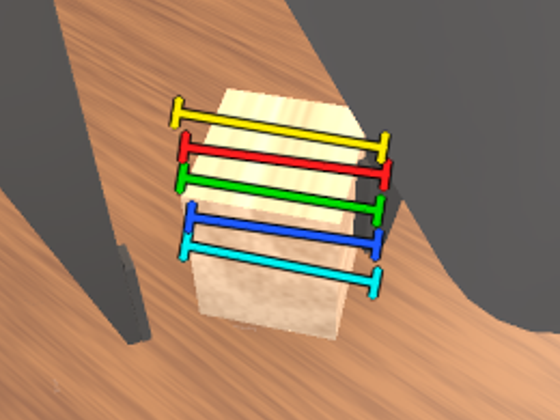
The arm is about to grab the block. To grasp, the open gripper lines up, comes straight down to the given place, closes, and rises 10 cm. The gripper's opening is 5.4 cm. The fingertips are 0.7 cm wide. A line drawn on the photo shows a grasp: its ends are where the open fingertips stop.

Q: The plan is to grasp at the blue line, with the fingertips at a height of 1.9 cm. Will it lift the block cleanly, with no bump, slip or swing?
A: Yes
